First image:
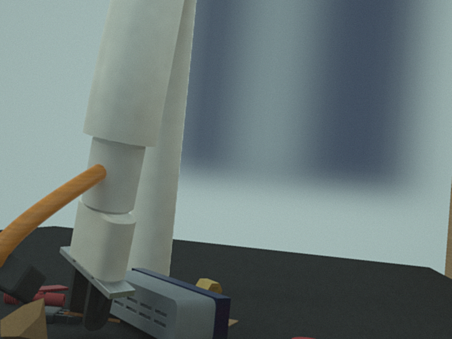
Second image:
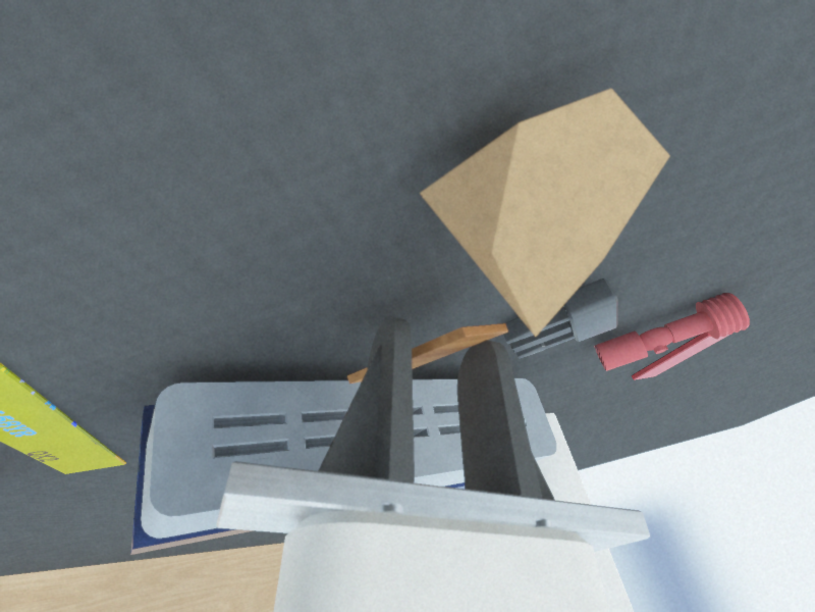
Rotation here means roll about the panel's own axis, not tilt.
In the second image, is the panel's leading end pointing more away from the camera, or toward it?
away
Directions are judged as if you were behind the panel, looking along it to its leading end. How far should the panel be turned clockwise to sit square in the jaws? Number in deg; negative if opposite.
26
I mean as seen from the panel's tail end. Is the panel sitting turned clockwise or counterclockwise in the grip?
counterclockwise
